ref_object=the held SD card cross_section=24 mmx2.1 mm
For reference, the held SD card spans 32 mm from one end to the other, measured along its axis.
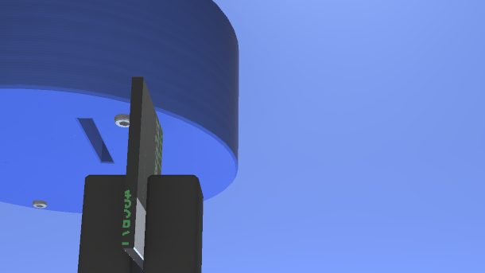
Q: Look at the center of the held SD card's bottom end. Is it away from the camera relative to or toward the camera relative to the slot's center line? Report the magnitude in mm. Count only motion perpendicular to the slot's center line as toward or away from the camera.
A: toward, 21.3 mm

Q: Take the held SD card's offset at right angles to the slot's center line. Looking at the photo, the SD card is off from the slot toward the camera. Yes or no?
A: Yes

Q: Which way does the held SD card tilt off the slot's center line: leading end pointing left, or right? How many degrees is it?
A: 0.0 degrees

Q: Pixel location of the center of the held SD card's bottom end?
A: (149, 106)

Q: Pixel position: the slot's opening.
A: (96, 142)

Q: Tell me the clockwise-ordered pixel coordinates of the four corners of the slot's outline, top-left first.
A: (76, 118), (91, 118), (113, 163), (101, 162)

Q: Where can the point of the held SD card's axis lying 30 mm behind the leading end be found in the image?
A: (141, 252)

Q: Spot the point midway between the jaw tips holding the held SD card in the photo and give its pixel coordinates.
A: (147, 185)

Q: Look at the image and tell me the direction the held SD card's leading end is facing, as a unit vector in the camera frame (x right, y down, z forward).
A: [0.00, -0.96, 0.26]

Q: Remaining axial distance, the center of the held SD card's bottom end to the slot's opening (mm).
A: 0.1 mm

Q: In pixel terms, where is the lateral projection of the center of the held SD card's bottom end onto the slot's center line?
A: (96, 143)

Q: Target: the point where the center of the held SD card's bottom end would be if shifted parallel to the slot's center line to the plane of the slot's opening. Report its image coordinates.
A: (149, 105)

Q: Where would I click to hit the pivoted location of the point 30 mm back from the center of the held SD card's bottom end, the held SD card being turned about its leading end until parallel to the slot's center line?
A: (141, 252)
